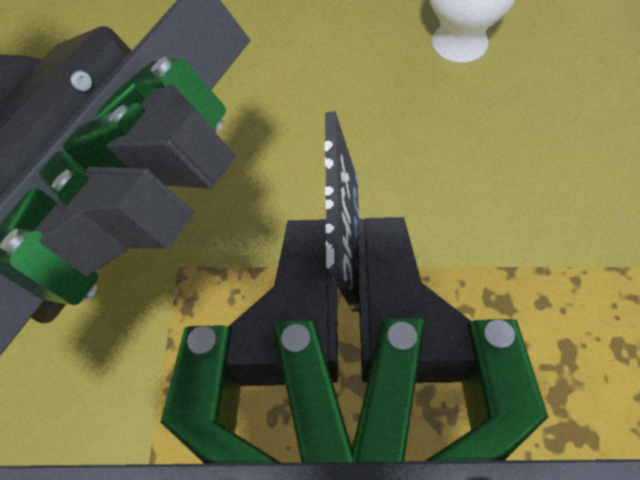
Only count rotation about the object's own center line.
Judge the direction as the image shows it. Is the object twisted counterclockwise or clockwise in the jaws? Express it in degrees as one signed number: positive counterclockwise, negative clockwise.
+10
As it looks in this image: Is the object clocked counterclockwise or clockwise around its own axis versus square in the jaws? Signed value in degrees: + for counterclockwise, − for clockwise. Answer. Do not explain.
+10
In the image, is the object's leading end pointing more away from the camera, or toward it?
Away
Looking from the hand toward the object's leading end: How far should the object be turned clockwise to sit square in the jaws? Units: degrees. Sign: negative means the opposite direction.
+10
